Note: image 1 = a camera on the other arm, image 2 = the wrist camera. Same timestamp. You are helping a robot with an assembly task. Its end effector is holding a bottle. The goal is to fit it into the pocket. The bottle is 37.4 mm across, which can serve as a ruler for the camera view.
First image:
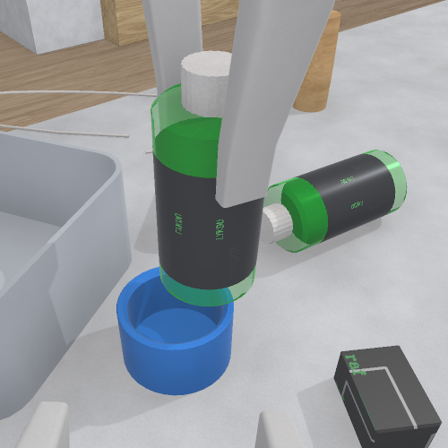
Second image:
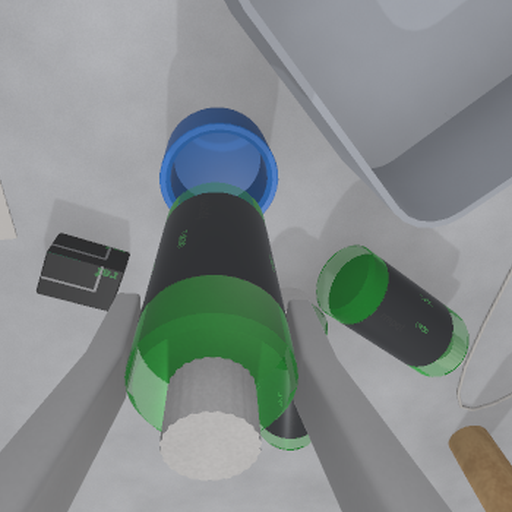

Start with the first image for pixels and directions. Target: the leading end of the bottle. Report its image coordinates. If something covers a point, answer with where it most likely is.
[207, 274]
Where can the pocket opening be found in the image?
[175, 302]
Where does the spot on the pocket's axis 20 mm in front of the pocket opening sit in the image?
[173, 265]
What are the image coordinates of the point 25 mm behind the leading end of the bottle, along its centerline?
[208, 225]
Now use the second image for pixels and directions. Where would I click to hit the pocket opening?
[219, 181]
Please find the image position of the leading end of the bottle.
[215, 225]
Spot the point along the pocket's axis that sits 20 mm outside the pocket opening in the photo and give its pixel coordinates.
[221, 203]
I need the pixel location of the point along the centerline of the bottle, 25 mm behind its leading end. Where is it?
[214, 262]
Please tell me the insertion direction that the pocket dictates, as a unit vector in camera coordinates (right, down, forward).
[-0.07, -0.37, 0.93]
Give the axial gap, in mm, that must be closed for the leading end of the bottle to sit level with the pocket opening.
11.1 mm
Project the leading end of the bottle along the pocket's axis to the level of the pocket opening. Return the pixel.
[215, 212]
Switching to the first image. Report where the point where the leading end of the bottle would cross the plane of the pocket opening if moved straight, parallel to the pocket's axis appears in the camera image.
[206, 294]
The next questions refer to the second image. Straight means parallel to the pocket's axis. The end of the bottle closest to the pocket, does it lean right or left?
It leans right.
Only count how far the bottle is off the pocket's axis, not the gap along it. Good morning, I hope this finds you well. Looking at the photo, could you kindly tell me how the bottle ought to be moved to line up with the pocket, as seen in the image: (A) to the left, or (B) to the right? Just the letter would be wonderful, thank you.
B
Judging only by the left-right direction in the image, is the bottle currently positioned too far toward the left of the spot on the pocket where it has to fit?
Yes
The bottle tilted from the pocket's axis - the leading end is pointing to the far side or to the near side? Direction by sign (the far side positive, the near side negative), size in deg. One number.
0.6
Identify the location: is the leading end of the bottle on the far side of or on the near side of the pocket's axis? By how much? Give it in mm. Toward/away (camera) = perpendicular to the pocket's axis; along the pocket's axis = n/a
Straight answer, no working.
13.5 mm to the far side
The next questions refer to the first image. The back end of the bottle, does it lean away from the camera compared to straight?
No
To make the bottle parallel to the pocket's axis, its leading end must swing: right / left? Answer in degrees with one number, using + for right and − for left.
0.6
